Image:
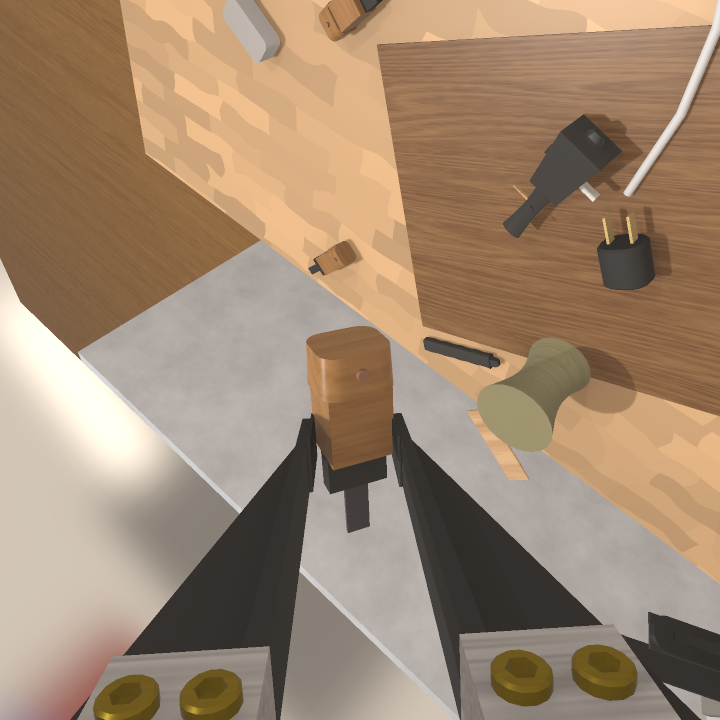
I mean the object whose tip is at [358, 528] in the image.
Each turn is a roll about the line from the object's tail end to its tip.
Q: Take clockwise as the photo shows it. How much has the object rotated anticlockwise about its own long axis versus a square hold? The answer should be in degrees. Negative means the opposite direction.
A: 20
